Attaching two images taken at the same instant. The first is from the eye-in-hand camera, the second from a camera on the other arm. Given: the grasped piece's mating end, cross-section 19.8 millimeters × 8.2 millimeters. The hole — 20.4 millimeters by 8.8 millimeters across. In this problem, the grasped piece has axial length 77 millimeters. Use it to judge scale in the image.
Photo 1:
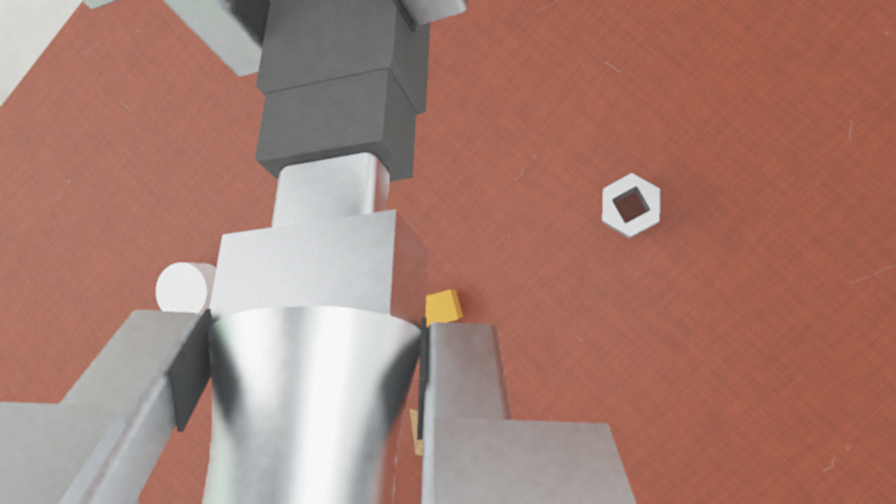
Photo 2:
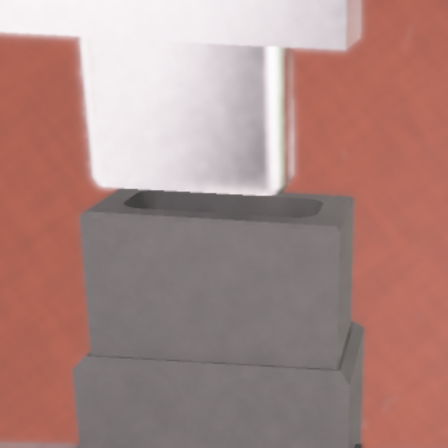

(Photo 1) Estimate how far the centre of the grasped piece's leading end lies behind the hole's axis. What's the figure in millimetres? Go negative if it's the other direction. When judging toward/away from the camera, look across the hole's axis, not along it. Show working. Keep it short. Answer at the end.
Photo 1: tip at x=334, y=171, hole at x=334, y=170
Photo 2: tip at x=194, y=183, hole at x=225, y=203
Let g be the gap along the axis, d the offset away from photo 1's camera, and s the offset to the right in photo 1
s ≈ 0.0 mm
In photo 1 it looks 0.2 mm out along the axis: 0.86 g + 0.51 d = 0.2
In photo 2 it looks -3.0 mm across the axis (right is positive): 0.69 d - 0.73 s = -3.0
Solving: g = 2.8 mm, d = -4.3 mm
=> -4.3
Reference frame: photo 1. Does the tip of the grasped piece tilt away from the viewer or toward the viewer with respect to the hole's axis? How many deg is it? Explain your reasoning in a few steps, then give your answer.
Tip at x=334, y=171
50 mm back along its center line: x=304, y=452
If it were straight, that would be at x=303, y=452
The difference has a component of 0.5 px toward the viewer
At about 0.98 px/mm, that's 0.5 / 0.98 = 0.5 mm
Its back end leans asin(0.5 / 50) = 1° that way, so its tip points away from the viewer
=> 1 deg away
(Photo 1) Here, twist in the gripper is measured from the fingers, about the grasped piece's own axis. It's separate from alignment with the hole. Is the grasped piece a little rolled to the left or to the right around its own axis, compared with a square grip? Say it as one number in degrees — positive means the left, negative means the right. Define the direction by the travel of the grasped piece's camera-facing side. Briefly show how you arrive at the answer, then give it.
Across its tip, its midline runs from x=289, y=178 to x=381, y=163
Square in the fingers, that would run from x=282, y=168 to x=386, y=173
So it's rolled about 22° to the left
=> 22
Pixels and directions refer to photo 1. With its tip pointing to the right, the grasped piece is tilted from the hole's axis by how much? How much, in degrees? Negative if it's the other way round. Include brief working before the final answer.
Tip at x=334, y=171
50 mm back along its center line: x=304, y=452
If it were straight, that would be at x=303, y=452
The difference has a component of 0.5 px to the right
At about 6.67 px/mm, that's 0.5 / 6.67 = 0.1 mm
Its back end leans asin(0.1 / 50) = 0° that way
=> 0
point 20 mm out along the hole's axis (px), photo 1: x=324, y=266
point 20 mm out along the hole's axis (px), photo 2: x=220, y=5
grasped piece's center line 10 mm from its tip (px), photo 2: x=190, y=82
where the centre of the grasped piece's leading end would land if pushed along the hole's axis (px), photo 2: x=195, y=210
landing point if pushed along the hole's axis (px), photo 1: x=336, y=158
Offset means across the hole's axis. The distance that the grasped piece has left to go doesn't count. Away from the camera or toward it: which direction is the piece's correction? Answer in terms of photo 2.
Away from the camera.
